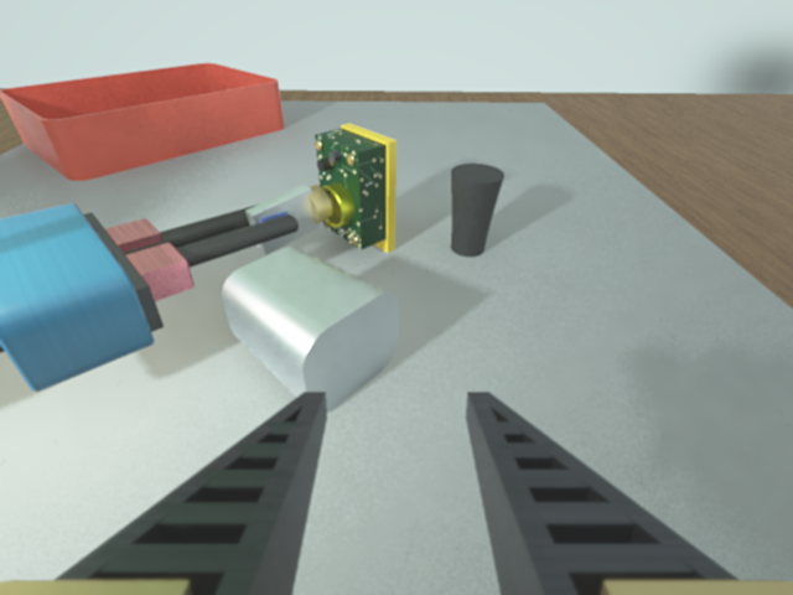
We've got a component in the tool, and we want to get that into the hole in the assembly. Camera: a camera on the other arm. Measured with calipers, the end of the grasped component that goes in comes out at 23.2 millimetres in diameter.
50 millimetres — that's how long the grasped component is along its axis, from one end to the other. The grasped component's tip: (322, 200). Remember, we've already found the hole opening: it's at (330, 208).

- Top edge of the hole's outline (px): (323, 190)
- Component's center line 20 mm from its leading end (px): (297, 213)
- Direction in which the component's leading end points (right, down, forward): [0.73, -0.50, 0.46]
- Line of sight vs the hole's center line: 60°
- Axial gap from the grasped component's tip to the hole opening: 2.8 mm
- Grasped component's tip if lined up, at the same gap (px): (326, 209)
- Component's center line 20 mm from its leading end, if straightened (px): (296, 209)
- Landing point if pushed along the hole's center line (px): (326, 199)
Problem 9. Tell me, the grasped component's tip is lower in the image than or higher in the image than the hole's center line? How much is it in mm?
Higher, 5.8 mm
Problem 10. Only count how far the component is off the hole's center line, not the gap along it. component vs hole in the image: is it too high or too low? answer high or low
high
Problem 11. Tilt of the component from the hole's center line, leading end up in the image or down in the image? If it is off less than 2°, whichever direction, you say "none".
Up
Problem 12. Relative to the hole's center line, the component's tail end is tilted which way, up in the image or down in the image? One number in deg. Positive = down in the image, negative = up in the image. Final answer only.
+6
